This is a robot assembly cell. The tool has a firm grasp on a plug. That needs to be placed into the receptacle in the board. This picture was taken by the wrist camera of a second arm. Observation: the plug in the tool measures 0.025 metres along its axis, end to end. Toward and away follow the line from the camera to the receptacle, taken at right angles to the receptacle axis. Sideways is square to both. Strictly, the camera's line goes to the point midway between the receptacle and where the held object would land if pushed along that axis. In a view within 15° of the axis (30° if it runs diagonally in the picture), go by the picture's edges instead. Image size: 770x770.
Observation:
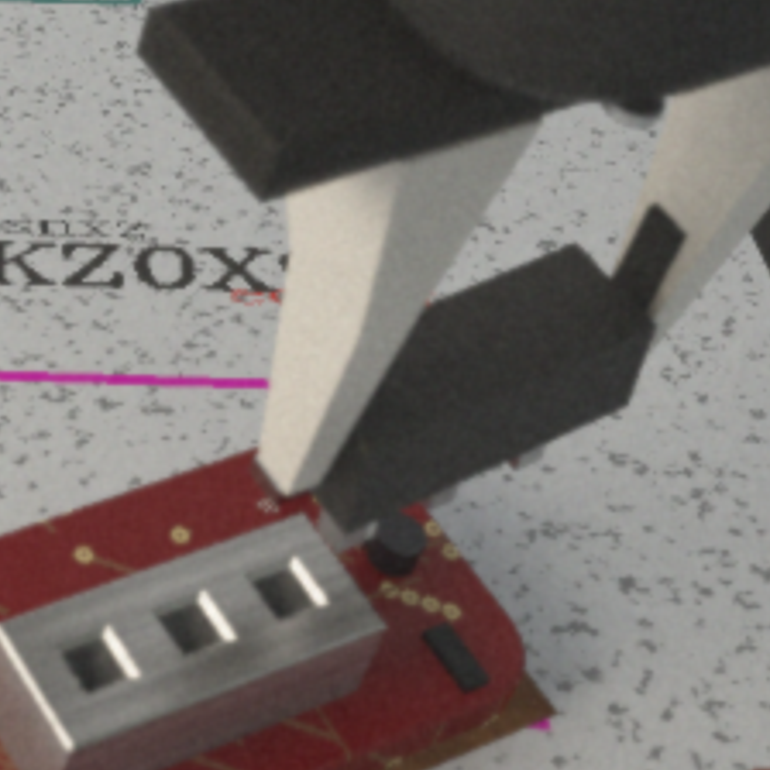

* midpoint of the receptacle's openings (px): (193, 624)
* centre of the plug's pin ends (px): (430, 493)
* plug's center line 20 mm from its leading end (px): (467, 373)
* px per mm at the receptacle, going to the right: 9.8
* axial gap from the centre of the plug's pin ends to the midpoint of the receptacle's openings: 7.3 mm
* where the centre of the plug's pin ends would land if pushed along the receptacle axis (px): (411, 534)

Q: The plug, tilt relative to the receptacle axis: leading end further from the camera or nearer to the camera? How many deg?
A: further, 3°

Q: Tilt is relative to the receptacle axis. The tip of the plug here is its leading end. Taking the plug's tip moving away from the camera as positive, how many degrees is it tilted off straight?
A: 3°

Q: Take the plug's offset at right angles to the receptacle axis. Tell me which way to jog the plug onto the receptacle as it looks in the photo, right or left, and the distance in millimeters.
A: Left, 17.1 millimeters

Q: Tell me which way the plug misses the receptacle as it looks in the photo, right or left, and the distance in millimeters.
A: Right, 17.1 millimeters

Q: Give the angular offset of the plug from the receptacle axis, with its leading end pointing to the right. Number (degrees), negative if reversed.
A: 5

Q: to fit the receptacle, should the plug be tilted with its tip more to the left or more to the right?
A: left

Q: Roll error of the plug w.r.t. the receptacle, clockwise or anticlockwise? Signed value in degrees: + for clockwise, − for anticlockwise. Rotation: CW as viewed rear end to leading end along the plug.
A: -1

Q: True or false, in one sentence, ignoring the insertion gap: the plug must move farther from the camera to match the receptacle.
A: False, it must not move farther from the camera.
